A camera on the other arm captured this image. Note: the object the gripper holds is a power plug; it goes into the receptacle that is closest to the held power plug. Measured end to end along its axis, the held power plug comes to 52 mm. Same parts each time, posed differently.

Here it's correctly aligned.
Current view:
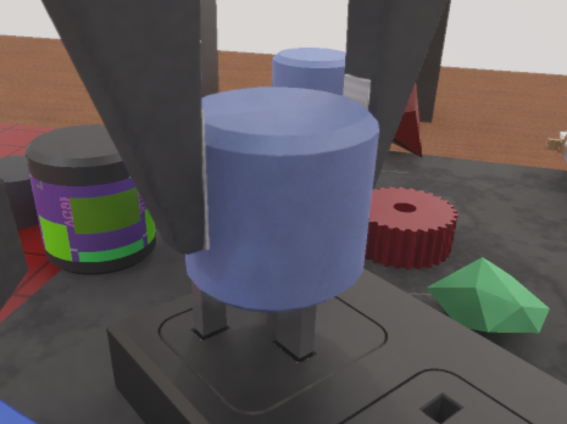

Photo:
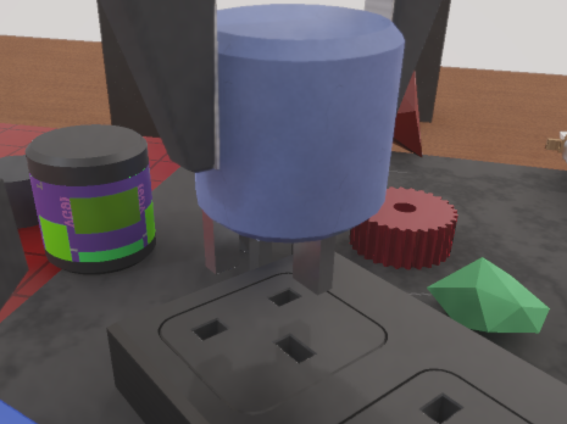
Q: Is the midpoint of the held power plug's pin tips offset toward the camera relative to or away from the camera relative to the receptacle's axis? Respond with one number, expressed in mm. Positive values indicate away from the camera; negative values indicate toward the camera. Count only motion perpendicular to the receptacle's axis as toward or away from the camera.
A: +1.6
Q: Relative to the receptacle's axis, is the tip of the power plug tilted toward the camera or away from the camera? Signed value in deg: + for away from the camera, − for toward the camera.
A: +3
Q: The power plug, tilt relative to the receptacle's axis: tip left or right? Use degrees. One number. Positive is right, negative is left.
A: +1

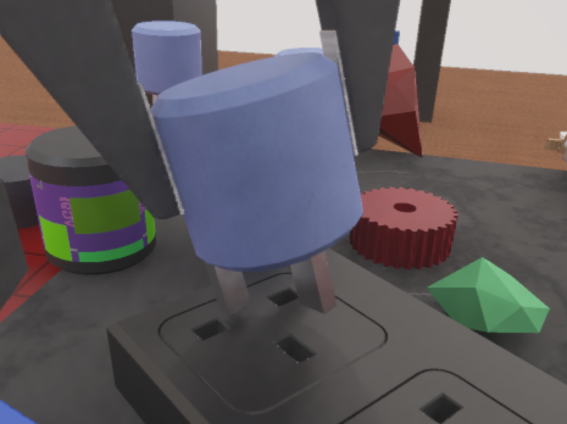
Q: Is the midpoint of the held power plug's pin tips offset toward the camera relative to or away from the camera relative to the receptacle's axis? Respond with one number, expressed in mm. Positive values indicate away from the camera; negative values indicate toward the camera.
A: +5.3
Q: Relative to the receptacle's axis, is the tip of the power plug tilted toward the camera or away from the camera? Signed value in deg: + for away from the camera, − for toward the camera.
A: -3
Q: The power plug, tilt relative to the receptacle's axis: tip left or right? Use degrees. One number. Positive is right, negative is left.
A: +15

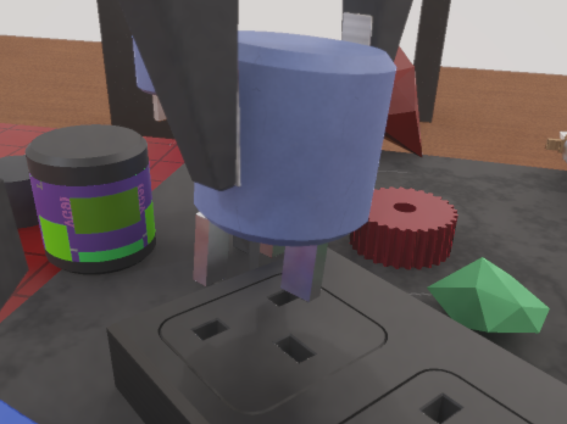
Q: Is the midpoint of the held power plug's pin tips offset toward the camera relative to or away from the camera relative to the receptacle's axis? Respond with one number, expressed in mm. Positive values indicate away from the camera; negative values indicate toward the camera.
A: +4.3
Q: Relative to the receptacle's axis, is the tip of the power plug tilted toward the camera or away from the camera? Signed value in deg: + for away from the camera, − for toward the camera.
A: -4
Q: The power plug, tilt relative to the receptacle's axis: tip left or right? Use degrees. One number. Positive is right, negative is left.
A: -4
